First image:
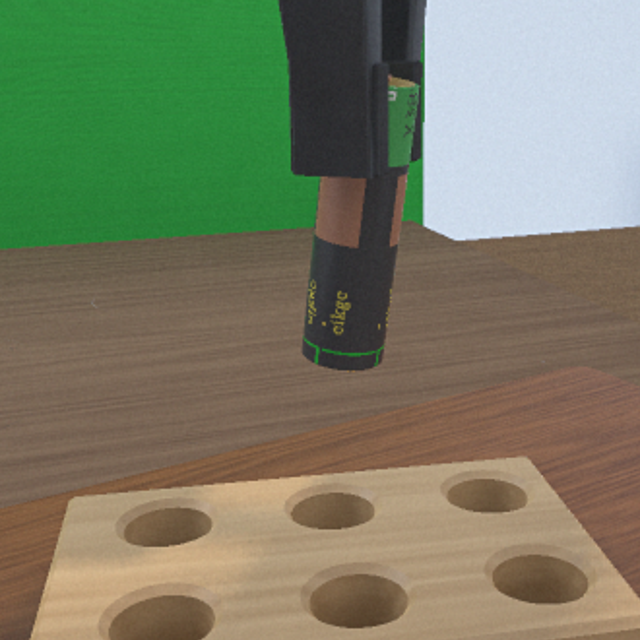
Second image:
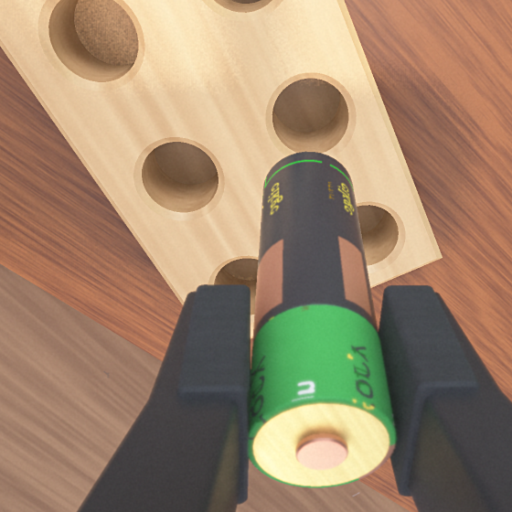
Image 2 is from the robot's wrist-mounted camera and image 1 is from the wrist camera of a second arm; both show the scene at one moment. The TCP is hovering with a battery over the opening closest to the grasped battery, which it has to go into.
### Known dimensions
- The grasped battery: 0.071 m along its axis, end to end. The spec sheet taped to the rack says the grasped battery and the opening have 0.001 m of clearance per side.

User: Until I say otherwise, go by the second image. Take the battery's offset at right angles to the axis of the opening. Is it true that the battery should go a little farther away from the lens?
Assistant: No

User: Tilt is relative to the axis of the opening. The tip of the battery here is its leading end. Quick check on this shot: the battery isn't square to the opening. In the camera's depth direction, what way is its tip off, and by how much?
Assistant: Toward the camera, 8°

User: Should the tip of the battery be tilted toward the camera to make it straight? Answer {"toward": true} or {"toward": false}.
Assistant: {"toward": false}

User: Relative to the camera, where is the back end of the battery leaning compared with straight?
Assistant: Away from the camera

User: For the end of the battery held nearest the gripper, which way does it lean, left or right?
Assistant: left

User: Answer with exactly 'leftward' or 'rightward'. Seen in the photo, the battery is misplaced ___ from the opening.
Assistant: leftward

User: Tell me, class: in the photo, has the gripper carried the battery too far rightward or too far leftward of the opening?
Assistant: It has carried it too far leftward.

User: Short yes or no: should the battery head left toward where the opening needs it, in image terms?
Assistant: No
